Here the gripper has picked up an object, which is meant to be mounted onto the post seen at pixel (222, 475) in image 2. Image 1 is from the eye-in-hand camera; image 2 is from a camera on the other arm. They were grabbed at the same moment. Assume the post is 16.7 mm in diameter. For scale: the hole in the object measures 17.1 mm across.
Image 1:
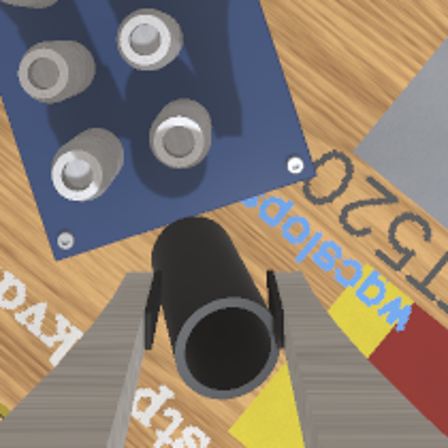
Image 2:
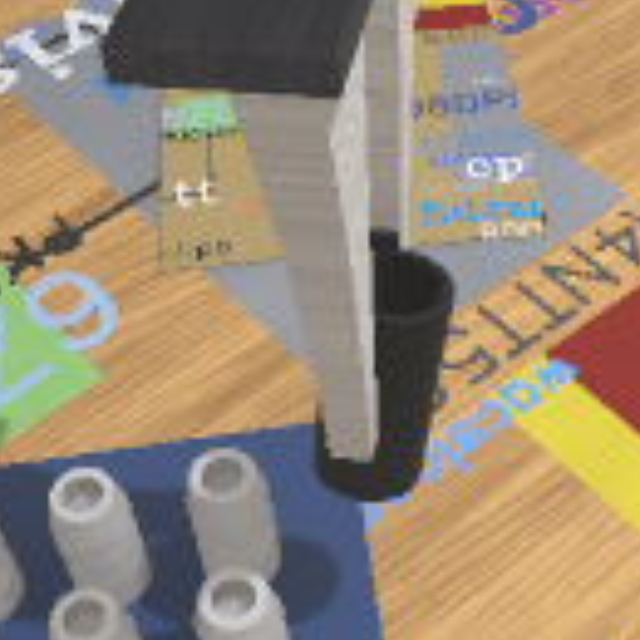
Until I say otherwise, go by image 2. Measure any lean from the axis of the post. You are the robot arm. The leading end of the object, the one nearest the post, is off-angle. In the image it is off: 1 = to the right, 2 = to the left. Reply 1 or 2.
2
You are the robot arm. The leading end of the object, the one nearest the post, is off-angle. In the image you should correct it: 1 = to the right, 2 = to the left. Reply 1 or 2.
1
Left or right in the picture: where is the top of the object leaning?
Right
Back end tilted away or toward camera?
away
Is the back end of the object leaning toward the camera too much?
No
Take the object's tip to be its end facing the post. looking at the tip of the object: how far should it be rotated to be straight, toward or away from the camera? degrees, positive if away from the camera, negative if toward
+8°
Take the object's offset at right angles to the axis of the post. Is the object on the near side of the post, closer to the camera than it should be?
Yes
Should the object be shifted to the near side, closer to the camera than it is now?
No
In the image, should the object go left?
Yes
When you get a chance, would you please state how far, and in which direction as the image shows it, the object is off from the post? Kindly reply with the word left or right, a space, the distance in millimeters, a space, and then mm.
right 27.5 mm
